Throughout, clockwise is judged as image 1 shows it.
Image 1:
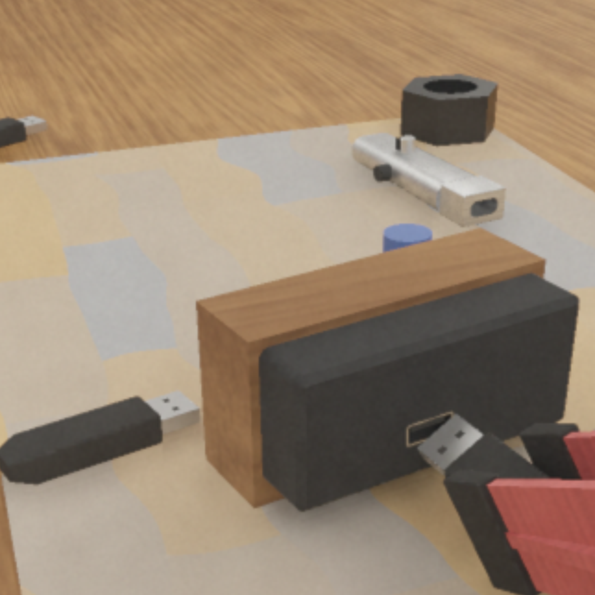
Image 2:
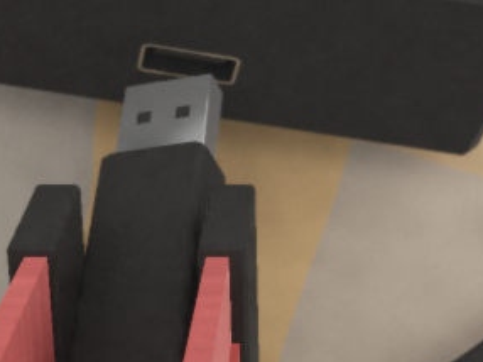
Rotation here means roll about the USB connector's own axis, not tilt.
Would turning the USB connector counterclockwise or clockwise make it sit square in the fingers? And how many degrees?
15.9 degrees clockwise
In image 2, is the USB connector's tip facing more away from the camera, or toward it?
Away
